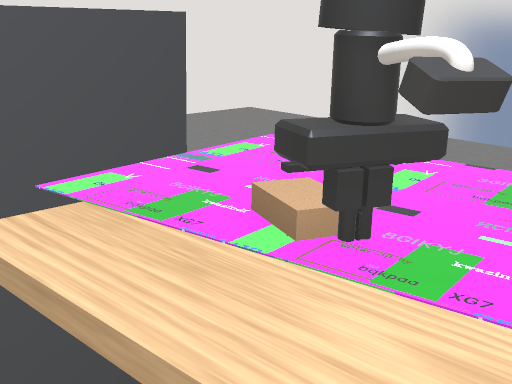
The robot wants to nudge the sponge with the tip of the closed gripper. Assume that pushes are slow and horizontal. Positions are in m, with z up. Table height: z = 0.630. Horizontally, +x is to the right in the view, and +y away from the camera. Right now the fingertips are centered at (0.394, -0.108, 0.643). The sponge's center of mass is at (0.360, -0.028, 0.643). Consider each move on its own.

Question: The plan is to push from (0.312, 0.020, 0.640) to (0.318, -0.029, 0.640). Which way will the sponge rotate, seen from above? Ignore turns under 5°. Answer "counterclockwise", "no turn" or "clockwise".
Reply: counterclockwise

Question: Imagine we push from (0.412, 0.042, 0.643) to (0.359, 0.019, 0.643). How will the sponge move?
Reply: It slides, and turns counterclockwise by about 20° (seen from above).

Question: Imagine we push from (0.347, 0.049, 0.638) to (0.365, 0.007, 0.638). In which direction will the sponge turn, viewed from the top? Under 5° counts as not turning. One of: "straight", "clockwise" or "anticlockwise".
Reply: clockwise

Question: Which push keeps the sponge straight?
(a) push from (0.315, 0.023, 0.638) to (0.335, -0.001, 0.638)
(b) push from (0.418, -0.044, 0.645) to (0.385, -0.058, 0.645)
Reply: (a)

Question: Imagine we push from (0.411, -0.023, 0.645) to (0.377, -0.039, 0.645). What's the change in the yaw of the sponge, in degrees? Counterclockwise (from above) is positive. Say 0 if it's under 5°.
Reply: -23

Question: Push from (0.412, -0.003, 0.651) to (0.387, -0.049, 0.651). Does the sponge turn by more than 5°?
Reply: Yes

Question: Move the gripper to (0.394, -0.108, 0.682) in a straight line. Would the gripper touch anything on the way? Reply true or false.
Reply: false

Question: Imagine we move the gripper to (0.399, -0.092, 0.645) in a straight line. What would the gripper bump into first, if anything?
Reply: Nothing

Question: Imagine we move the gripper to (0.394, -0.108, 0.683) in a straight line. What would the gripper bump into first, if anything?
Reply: Nothing
